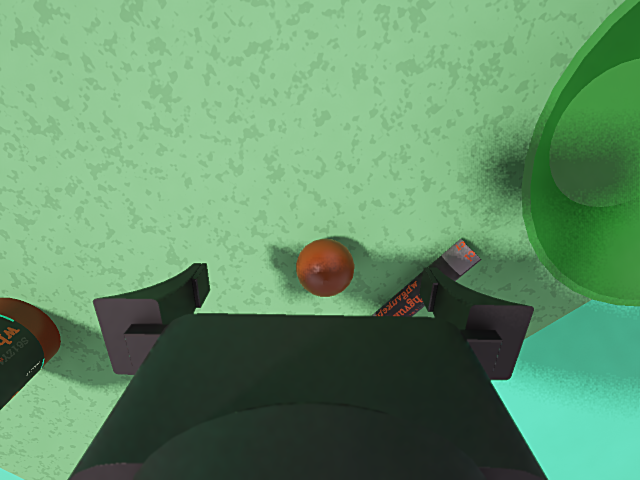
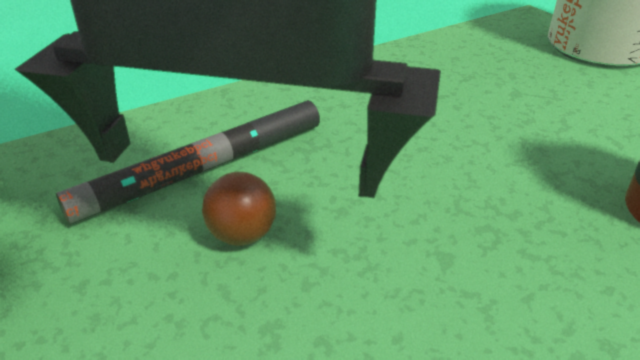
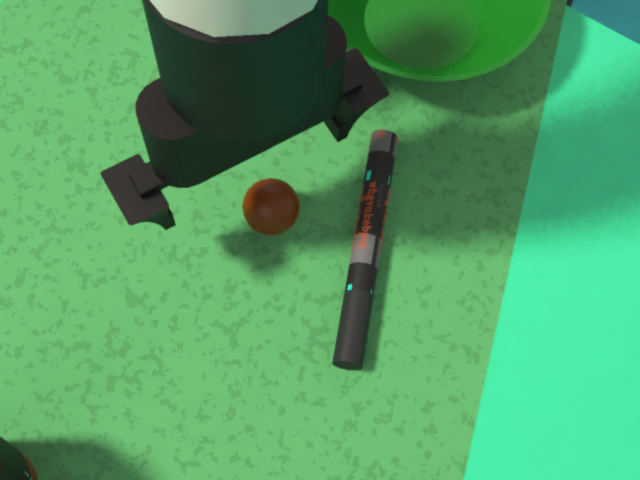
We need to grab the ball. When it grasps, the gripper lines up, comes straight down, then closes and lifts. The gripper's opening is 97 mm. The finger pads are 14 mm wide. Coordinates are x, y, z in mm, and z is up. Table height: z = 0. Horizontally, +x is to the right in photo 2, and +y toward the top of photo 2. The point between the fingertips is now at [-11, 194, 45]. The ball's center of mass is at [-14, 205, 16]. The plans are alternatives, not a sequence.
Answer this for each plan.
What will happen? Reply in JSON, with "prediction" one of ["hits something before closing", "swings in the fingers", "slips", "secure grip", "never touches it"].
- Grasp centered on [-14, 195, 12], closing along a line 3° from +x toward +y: {"prediction": "secure grip"}
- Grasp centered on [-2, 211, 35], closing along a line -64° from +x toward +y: {"prediction": "never touches it"}
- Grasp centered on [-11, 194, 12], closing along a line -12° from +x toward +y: {"prediction": "secure grip"}
